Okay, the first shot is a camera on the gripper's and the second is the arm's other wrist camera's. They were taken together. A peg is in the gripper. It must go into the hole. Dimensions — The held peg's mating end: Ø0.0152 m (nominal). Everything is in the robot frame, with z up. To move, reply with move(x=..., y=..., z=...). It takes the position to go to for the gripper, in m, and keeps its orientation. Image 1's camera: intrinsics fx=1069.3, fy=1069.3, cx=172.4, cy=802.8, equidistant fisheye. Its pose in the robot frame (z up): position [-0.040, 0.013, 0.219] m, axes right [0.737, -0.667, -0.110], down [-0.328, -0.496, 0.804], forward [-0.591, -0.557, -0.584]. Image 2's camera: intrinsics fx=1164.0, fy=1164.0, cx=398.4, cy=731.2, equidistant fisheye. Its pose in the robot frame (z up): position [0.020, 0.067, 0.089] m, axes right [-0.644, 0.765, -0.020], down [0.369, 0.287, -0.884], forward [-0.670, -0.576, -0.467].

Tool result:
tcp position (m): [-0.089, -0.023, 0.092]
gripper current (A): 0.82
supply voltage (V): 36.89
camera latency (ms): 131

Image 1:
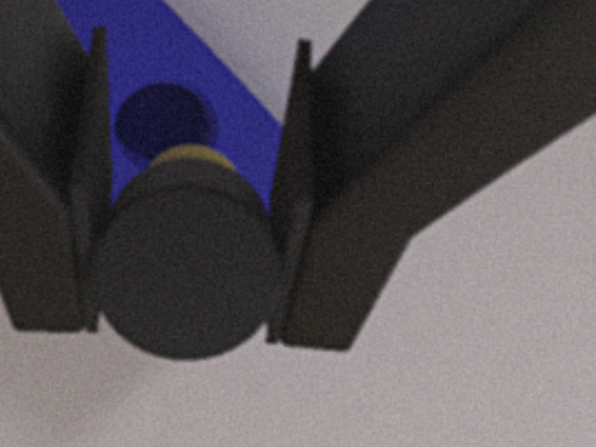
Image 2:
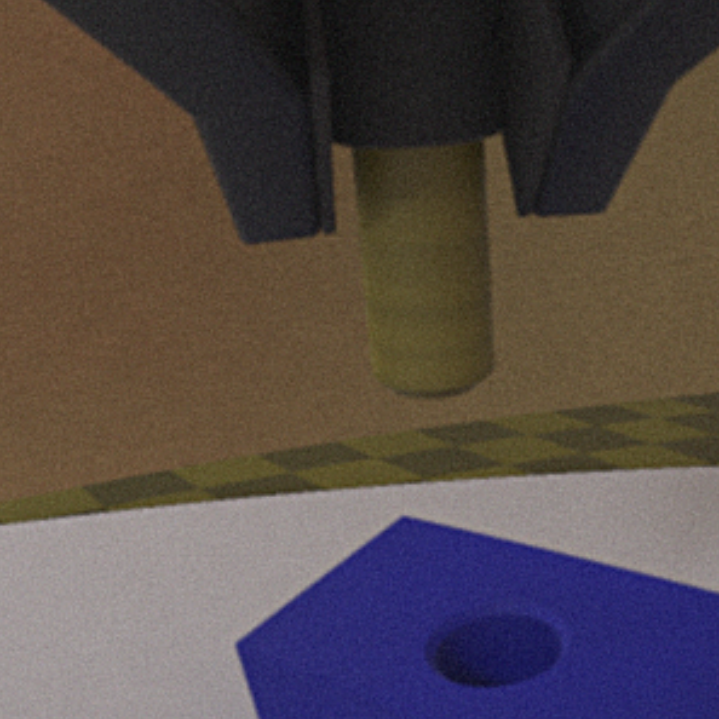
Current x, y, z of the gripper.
[-0.089, -0.023, 0.092]
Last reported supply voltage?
36.89 V
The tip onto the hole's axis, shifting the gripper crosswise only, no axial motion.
move(x=-0.088, y=-0.019, z=0.092)
